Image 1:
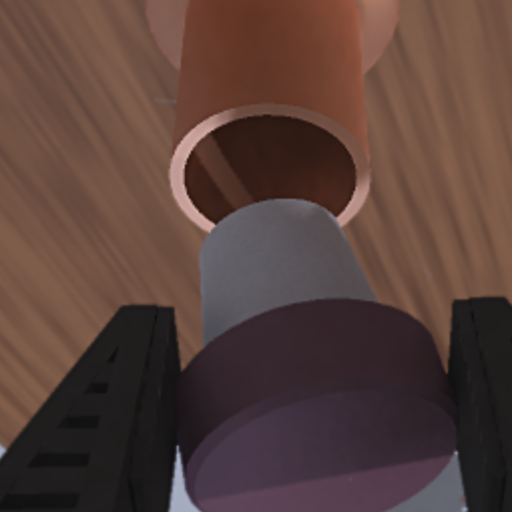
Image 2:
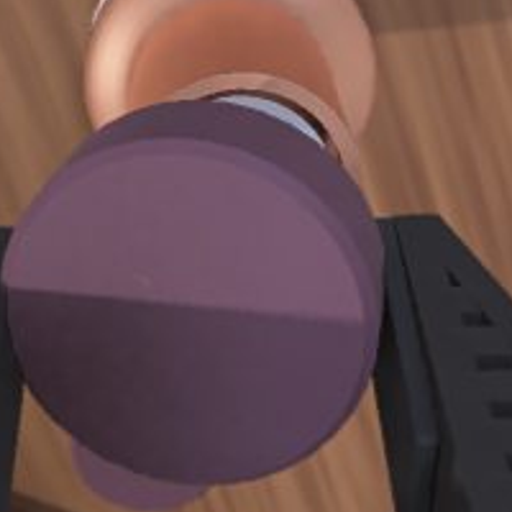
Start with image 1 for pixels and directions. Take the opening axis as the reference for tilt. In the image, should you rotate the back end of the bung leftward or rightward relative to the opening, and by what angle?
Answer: Leftward, 11°
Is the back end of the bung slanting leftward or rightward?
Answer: It slants rightward.
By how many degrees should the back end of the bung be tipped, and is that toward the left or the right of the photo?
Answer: 11°, toward the left.
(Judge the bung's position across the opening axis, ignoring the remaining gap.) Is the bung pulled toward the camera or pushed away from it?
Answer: pushed
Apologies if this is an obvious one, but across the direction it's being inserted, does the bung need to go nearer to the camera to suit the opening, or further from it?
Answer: nearer
